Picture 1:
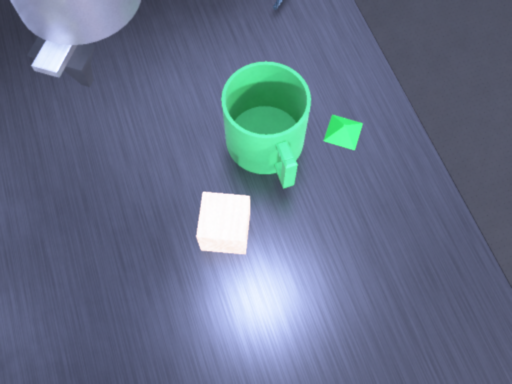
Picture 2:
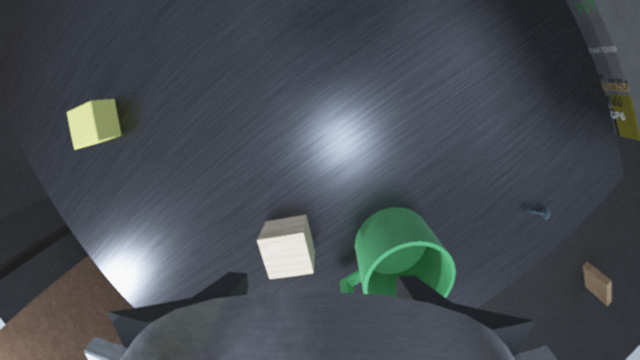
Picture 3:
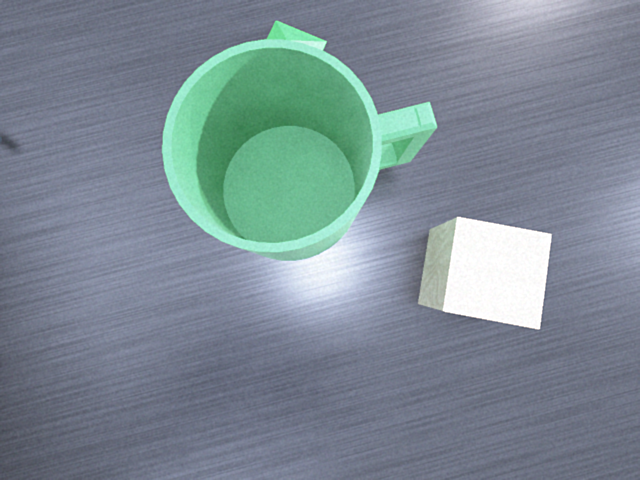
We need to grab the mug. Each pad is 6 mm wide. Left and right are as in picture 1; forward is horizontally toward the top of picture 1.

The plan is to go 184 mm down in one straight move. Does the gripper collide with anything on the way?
No
